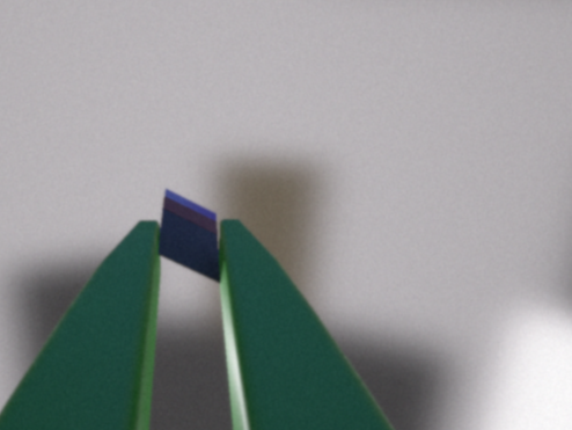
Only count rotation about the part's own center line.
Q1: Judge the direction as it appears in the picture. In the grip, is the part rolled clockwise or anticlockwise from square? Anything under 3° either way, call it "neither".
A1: Clockwise
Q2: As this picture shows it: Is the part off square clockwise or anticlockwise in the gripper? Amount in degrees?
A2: Clockwise, 29°
